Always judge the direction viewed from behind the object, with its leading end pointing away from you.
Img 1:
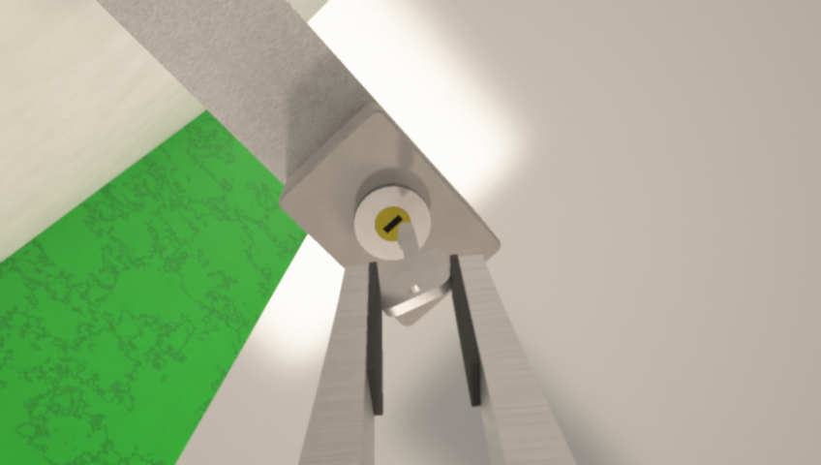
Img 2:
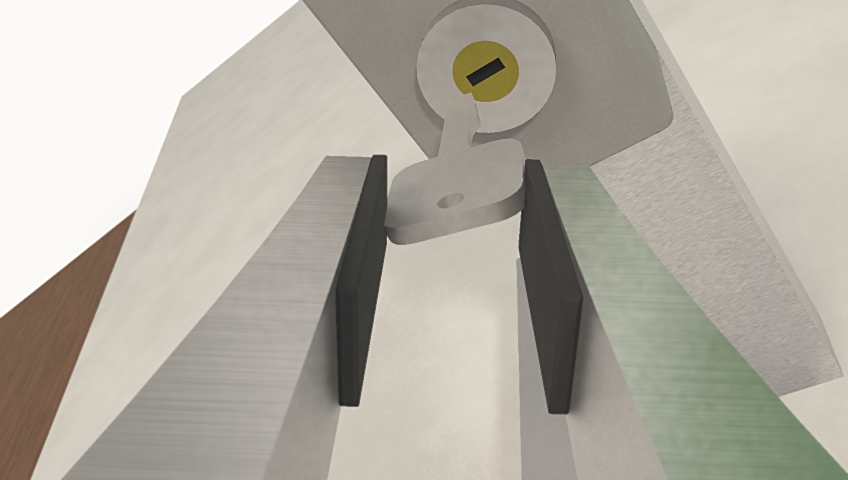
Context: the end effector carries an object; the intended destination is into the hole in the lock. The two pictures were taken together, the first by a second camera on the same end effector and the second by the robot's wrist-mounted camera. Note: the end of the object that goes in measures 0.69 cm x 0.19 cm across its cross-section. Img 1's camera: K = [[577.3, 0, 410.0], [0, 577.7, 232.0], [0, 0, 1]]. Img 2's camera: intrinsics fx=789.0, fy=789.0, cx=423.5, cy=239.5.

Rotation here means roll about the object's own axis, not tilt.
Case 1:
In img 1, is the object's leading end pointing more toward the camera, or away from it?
Away

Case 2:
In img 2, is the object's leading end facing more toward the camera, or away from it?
Away

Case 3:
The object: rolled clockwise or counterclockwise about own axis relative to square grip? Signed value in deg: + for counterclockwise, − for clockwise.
20

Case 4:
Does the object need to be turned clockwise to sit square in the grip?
Yes
